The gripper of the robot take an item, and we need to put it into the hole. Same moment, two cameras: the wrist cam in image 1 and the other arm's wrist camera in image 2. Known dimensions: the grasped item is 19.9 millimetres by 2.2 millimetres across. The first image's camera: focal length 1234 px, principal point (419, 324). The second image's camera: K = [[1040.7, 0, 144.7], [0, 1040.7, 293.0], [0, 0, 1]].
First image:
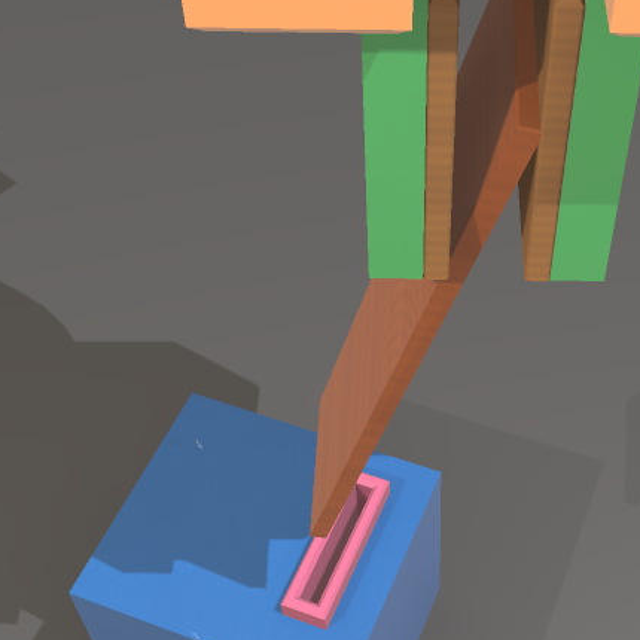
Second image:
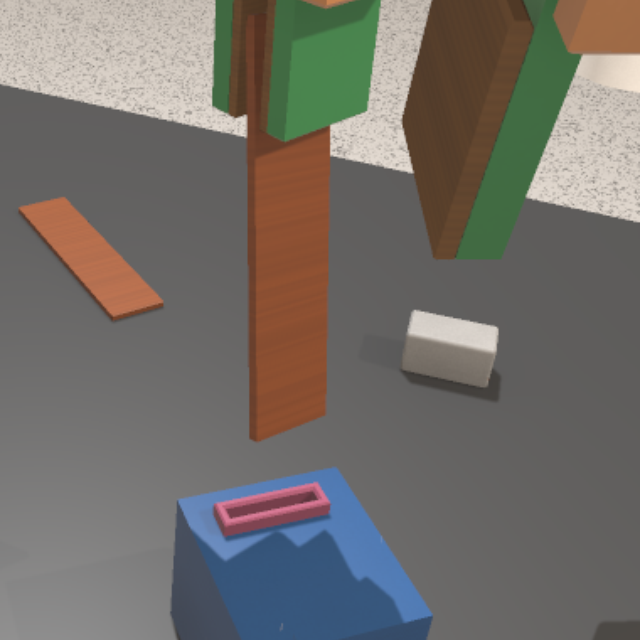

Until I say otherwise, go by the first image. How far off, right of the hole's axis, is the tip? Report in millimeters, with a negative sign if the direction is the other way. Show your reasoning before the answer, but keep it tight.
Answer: Tip at (322, 467), hole at (336, 539)
Gap along the axis ≈ 21.3 mm
Pushed straight in, it lands at (332, 546)
Its miss has a component of 5.0 px left
Scale that way ≈ 6.82 px/mm
Offset = 5.0 / 6.82 = 0.7 mm
Answer: -0.7

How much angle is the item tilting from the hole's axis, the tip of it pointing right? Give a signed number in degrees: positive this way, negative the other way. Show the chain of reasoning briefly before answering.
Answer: Tip at (322, 467)
50 mm back along its center line: (419, 262)
If it were straight, that would be at (289, 201)
The difference has a component of 120.3 px right
At about 9.87 px/mm, that's 120.3 / 9.87 = 12.2 mm
Its top leans asin(12.2 / 50) = 14° that way, so its tip points left
Answer: -14

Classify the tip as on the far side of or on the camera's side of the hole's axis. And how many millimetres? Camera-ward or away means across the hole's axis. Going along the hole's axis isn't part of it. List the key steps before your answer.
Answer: The first image: tip at (322, 467), hole at (336, 539)
The second image: tip at (288, 427), hole at (272, 502)
Let g be the gap along the axis, d the offset away from the first image's camera, and s the offset to the right in the first image
s ≈ -0.7 mm
In the first image it looks 9.6 mm out along the axis: 0.5 g + 0.87 d = 9.6
In the second image it looks 15.5 mm out along the axis: 0.71 g - 0.6 d + 0.37 s = 15.5
Solving: g = 21.2 mm, d = -1.2 mm
Answer: Camera's side, 1.2 mm

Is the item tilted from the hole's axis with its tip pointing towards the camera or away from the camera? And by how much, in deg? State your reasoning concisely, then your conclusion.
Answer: Tip at (322, 467)
50 mm back along its center line: (419, 262)
If it were straight, that would be at (289, 201)
The difference has a component of 60.2 px towards the camera
At about 7.16 px/mm, that's 60.2 / 7.16 = 8.4 mm
Its top leans asin(8.4 / 50) = 10° that way, so its tip points away from the camera
Answer: Away, 10°

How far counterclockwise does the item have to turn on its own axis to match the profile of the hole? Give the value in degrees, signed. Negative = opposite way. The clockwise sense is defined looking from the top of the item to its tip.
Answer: -20

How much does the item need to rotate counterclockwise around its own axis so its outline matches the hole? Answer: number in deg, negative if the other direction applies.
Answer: -20
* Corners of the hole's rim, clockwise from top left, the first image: (355, 480), (372, 486), (317, 602), (299, 595)
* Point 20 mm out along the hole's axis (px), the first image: (328, 465)
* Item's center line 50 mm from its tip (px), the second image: (289, 188)
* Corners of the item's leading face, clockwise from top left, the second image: (249, 439), (318, 412), (325, 415), (256, 443)
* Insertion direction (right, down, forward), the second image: [-0.03, 0.83, 0.56]
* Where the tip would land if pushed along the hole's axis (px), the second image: (278, 501)

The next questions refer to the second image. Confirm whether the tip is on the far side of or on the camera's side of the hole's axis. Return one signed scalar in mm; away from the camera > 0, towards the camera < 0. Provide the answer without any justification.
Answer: 0.6

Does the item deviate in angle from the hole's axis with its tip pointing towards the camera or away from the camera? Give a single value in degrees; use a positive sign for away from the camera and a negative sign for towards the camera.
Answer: -16

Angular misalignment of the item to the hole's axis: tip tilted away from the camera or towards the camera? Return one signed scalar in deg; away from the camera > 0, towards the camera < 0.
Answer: -16
